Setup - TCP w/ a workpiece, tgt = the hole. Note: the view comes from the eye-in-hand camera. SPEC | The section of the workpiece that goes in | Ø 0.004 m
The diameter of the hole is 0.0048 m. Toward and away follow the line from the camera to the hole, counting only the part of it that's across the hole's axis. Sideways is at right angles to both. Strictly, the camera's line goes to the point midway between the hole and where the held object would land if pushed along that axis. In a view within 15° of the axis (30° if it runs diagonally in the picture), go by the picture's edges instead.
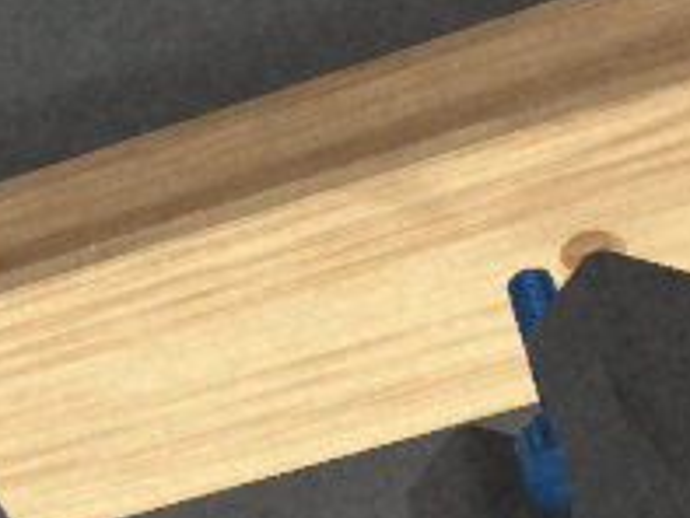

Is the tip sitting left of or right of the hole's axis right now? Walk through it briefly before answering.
Tip at x=529, y=283, hole at x=589, y=256
Gap along the axis ≈ 4.6 mm
Pushed straight in, it lands at x=518, y=245
Its miss has a component of 64.5 px left
Scale that way ≈ 12.18 px/mm
Offset = 64.5 / 12.18 = 5.3 mm
Answer: left

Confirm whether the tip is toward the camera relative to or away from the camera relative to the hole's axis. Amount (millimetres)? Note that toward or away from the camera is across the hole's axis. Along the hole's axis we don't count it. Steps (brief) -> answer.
Tip at x=529, y=283, hole at x=589, y=256
Gap along the axis ≈ 4.6 mm
Pushed straight in, it lands at x=518, y=245
Its miss has a component of 31.7 px toward the camera
Scale that way ≈ 8.27 px/mm
Offset = 31.7 / 8.27 = 3.8 mm
Answer: toward, 3.8 mm
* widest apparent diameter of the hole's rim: 59 px
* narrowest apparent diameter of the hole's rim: 39 px
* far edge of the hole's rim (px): x=595, y=275
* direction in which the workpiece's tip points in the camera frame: [-0.03, -0.71, 0.71]
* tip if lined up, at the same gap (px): x=602, y=293
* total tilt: 0°
